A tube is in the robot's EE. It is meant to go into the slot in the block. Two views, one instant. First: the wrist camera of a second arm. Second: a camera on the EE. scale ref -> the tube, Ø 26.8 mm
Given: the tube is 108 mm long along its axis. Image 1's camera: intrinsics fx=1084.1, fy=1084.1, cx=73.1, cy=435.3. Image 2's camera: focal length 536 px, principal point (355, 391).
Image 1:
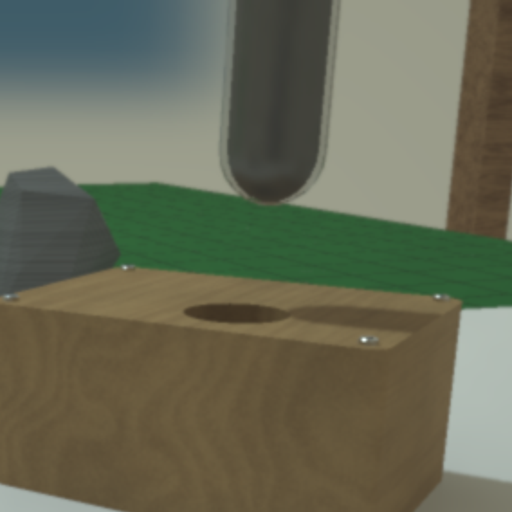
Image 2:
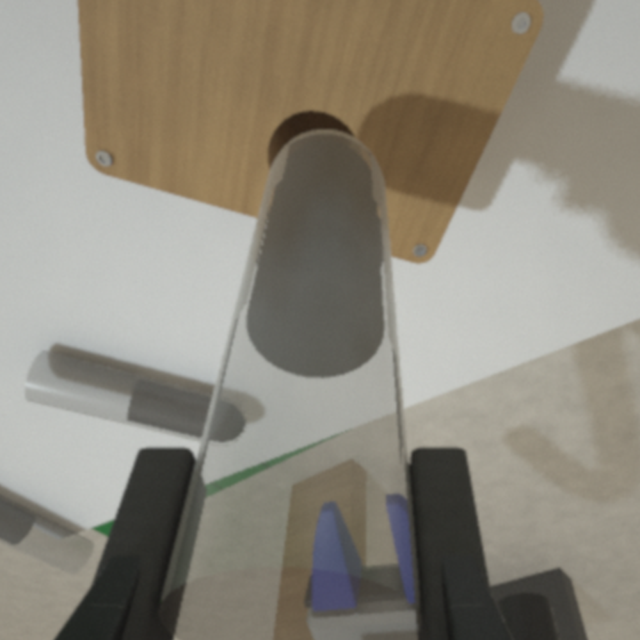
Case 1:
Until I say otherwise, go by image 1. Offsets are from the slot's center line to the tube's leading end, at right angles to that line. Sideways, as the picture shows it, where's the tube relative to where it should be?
Too far right
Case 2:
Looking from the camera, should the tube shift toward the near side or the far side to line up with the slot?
Near side
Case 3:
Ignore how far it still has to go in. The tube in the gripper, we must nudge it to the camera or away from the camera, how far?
To the camera, 8 mm.
